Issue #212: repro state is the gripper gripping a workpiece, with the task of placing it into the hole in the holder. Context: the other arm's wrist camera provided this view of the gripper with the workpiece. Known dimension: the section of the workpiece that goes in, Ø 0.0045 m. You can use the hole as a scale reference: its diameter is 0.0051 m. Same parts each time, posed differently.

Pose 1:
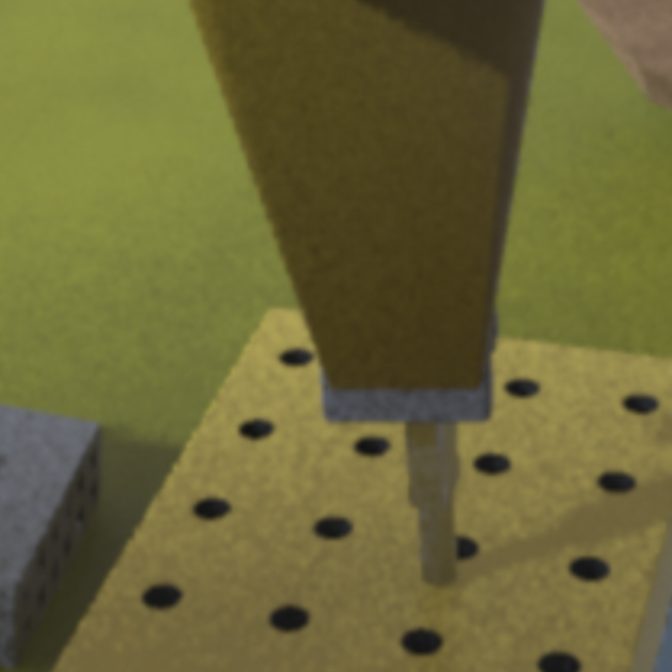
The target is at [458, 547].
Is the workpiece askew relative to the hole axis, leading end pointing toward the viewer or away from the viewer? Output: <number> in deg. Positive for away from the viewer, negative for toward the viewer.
-2

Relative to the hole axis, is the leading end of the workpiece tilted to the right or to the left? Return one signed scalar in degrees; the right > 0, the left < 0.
2
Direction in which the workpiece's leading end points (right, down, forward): [0.09, 0.86, 0.50]
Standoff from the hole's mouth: 0.6 mm

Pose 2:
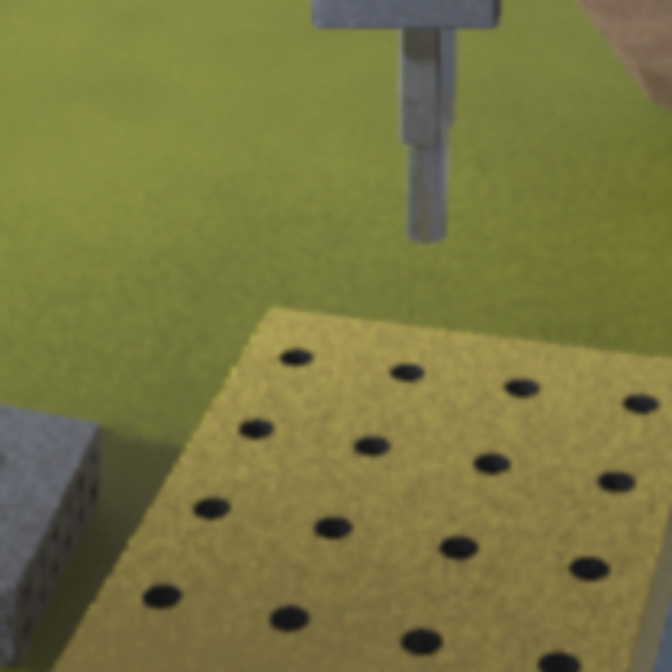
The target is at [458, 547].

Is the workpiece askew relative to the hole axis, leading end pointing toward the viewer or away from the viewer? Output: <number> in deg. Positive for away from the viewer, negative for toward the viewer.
-2

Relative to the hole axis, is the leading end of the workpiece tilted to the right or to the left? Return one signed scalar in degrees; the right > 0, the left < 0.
-1
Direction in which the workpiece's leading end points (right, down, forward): [0.04, 0.87, 0.50]
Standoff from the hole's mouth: 49.4 mm

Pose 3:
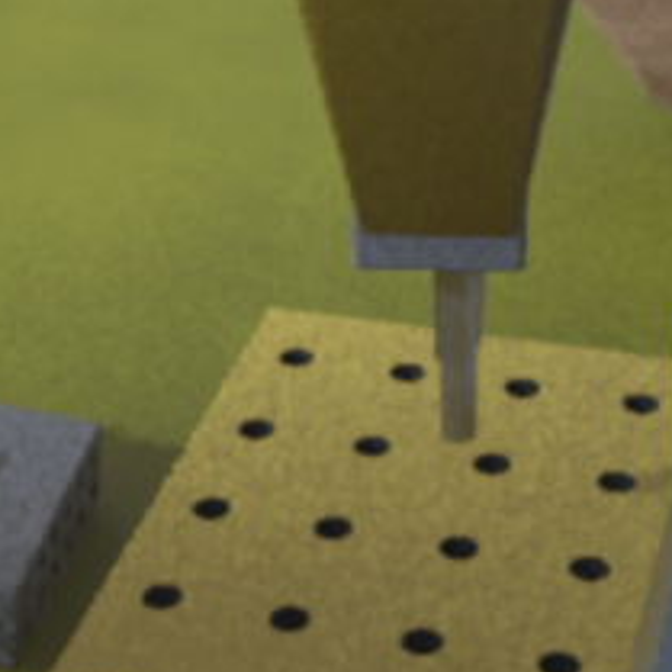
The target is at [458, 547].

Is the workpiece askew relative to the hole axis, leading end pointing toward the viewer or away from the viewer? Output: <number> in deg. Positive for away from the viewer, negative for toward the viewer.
0

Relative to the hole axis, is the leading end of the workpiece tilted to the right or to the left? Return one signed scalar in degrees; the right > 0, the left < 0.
0
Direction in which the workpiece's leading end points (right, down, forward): [0.06, 0.85, 0.53]
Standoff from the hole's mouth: 17.7 mm

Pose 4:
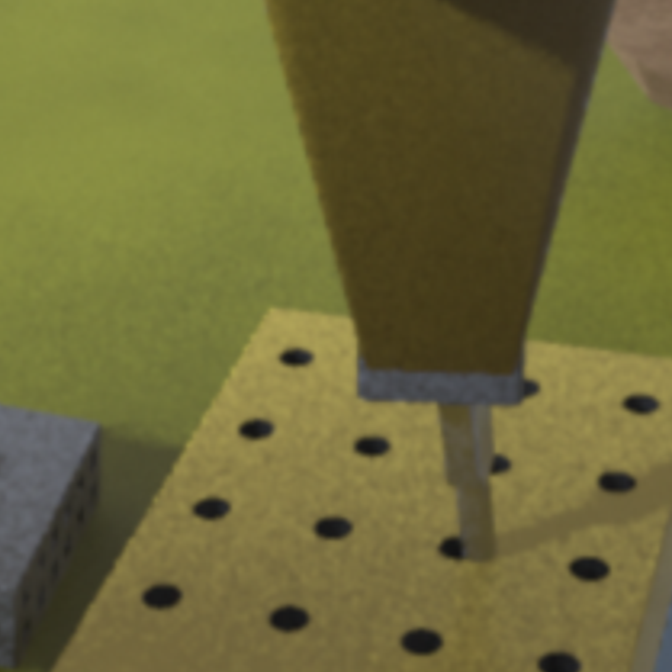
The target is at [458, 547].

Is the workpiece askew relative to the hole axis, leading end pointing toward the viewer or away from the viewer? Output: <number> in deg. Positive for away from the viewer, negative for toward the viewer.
-1

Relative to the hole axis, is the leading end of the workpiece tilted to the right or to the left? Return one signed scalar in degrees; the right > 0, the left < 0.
5
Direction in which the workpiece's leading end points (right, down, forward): [0.14, 0.85, 0.50]
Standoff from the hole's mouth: 0.3 mm

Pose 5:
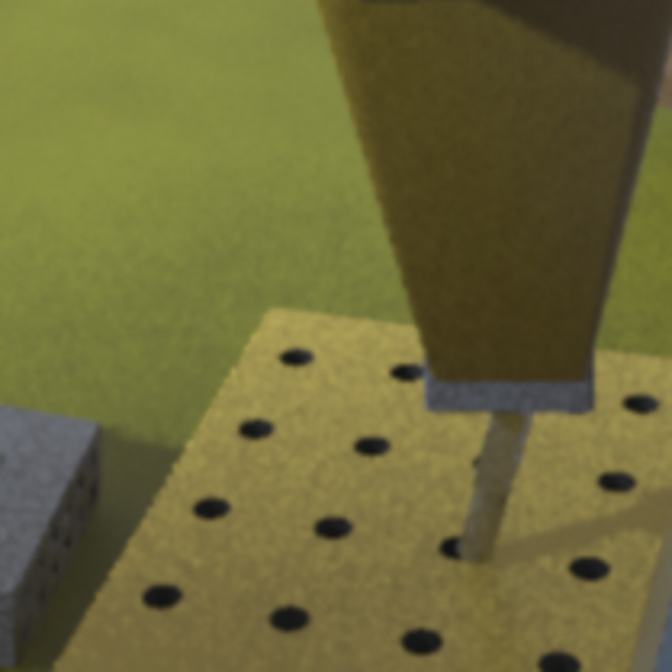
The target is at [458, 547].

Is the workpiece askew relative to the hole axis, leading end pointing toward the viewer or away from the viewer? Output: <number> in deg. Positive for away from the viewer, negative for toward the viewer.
1

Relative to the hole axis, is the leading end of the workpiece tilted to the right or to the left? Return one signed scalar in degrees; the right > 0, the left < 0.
-12
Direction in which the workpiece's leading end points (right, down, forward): [-0.14, 0.81, 0.56]
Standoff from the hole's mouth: 1.7 mm

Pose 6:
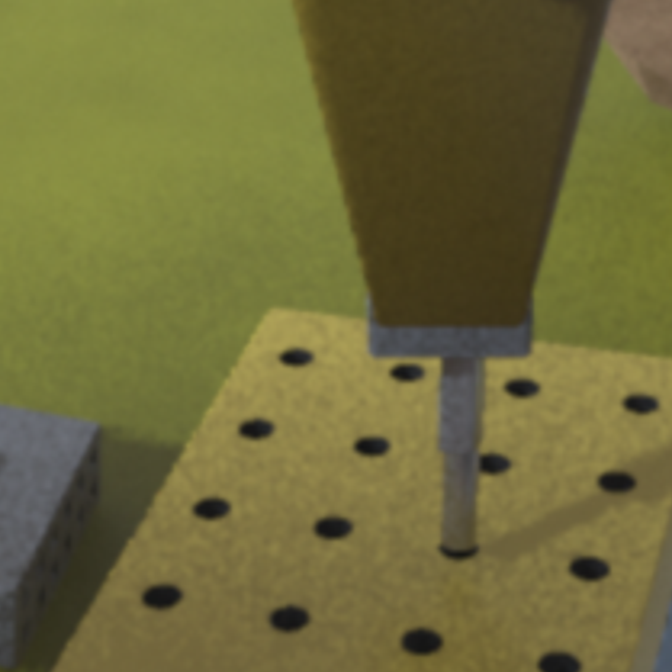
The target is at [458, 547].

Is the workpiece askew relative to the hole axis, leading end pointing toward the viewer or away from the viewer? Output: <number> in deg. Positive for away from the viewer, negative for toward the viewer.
-19

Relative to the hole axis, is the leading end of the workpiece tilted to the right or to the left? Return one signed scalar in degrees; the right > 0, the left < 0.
-1
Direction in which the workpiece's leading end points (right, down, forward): [0.00, 0.97, 0.22]
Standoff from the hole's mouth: 3.4 mm

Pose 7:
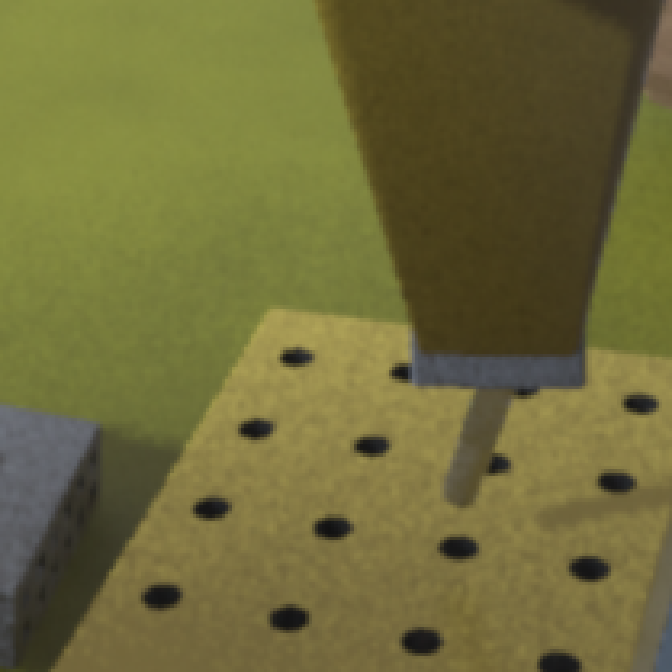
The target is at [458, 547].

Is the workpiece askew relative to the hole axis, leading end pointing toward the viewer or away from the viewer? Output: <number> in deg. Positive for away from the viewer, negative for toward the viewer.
11

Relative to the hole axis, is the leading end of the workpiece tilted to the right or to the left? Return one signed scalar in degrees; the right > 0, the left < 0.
-13
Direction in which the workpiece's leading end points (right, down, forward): [-0.16, 0.70, 0.69]
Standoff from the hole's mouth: 8.5 mm

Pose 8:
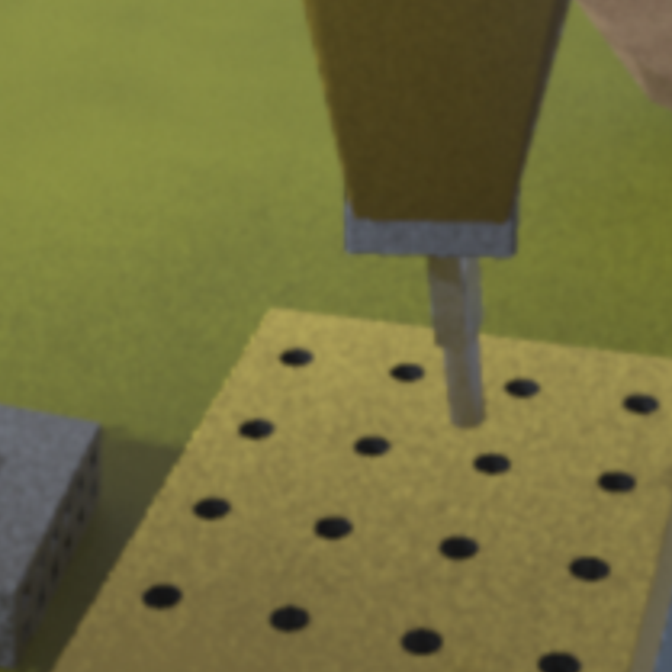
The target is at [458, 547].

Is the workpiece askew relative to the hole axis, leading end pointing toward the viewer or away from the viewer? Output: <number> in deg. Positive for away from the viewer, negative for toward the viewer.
0

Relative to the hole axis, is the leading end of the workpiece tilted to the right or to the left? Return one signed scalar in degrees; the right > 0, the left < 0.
5
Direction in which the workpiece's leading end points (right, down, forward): [0.14, 0.84, 0.52]
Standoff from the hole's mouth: 19.9 mm
